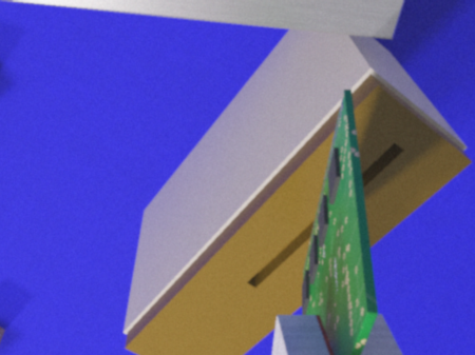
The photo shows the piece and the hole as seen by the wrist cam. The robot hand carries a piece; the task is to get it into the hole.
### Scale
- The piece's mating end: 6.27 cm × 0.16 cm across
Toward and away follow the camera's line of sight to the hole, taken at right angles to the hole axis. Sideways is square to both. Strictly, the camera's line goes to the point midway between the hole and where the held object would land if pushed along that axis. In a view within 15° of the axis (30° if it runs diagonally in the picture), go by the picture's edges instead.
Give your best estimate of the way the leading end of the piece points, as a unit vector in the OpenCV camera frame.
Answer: [0.15, -0.73, 0.66]

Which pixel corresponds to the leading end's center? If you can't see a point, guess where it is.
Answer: (323, 194)

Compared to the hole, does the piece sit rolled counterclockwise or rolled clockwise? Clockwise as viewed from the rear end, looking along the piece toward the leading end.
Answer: Counterclockwise

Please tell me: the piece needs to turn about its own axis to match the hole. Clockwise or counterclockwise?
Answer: Clockwise

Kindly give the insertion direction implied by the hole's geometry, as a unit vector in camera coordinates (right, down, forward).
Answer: [0.05, -0.61, 0.79]

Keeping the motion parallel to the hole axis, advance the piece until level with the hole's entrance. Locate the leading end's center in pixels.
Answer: (313, 163)

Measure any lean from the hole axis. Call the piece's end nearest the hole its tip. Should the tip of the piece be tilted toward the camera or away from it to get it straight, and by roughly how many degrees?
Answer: Away from the camera, 7°

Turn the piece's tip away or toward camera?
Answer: away

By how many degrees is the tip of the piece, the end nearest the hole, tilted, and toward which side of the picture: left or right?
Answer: 9° to the right

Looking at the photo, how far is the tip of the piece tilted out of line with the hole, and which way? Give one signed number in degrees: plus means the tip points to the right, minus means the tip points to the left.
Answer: 9°

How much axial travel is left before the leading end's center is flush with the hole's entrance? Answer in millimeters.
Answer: 17 mm

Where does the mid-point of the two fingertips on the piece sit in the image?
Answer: (325, 337)

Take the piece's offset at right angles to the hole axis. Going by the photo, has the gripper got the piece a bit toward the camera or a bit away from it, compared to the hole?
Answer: A bit toward the camera, 21 mm.

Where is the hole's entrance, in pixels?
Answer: (318, 222)
